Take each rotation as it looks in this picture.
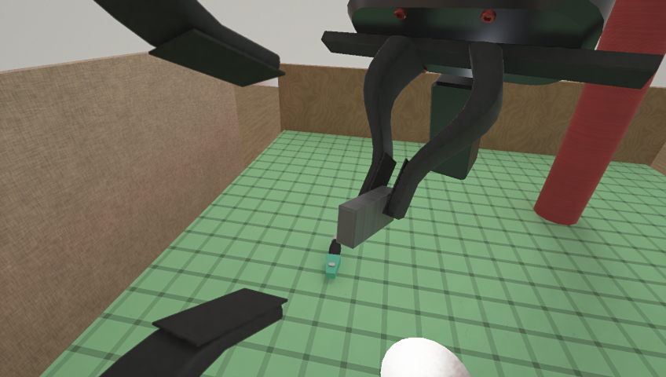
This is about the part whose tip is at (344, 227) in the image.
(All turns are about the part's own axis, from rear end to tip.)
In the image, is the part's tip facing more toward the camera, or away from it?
Toward

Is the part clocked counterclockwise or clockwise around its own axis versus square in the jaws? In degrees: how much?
6.0° counterclockwise
